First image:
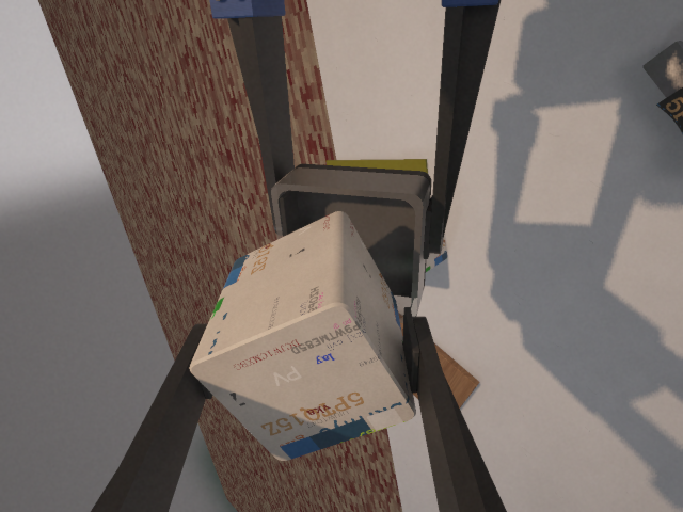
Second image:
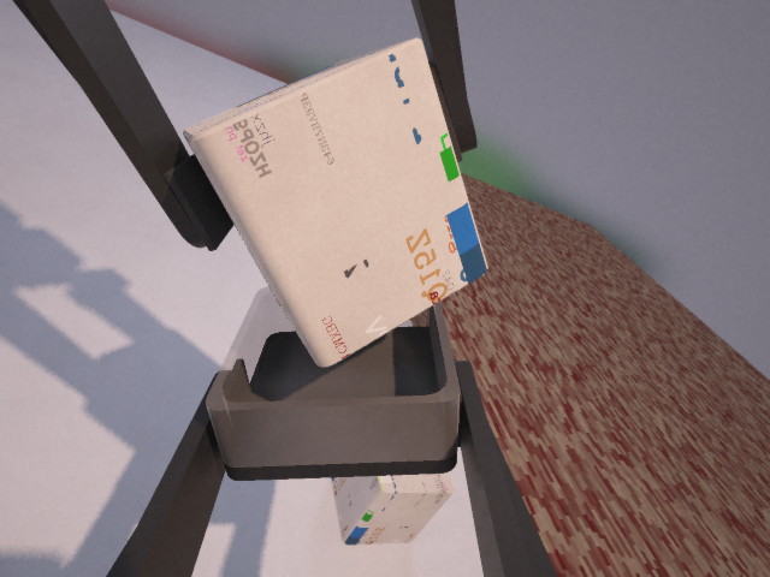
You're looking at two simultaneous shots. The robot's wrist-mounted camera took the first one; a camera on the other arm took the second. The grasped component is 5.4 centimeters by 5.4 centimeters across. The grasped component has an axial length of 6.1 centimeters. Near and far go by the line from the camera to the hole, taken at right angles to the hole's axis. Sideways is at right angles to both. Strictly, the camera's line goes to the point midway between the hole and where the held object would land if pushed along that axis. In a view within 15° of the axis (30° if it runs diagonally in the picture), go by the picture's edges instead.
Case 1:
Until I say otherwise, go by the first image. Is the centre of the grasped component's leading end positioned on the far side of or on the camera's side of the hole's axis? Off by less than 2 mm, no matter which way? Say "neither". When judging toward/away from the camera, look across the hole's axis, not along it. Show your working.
The first image: leading end at [317, 283], hole at [345, 257]
The second image: leading end at [372, 287], hole at [340, 332]
Let g be the gap along the axis, d the offset away from the first image's camera, and s the offset to the right in the first image
s ≈ -4.6 mm
In the first image it looks 16.2 mm out along the axis: 0.59 g + 0.81 d + 0.02 s = 16.2
In the second image it looks 12.7 mm out along the axis: 0.83 g + 0.44 d + 0.33 s = 12.7
Solving: g = 10.5 mm, d = 12.4 mm
Final answer: far side

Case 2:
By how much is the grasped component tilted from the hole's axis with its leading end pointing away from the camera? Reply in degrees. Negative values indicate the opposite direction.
+9

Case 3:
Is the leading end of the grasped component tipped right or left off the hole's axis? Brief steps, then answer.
Leading end at [317, 283]
50 mm back along its center line: [309, 368]
If it were straight, that would be at [265, 365]
The difference has a component of 38.5 px right
At about 2.97 px/mm, that's 38.5 / 2.97 = 13.0 mm
Its rear end leans asin(13.0 / 50) = 15° that way, so its leading end points left
Final answer: left

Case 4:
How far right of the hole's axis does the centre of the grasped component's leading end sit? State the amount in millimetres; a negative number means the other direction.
-4.6

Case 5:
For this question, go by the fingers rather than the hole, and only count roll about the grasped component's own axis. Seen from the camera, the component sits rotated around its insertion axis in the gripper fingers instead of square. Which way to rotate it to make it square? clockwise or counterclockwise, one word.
clockwise

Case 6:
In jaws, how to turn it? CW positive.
+25°

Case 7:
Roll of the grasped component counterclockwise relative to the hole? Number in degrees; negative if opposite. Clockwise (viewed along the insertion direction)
+25
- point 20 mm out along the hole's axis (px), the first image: [330, 282]
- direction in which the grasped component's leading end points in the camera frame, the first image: [0.00, -0.51, 0.86]
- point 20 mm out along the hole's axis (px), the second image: [334, 273]
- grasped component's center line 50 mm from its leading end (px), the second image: [304, 131]
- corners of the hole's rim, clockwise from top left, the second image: [265, 289], [428, 282], [450, 394], [214, 403]
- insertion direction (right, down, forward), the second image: [0.04, 0.88, 0.48]
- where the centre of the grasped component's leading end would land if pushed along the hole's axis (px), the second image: [374, 315]
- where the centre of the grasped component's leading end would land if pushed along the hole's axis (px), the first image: [325, 271]
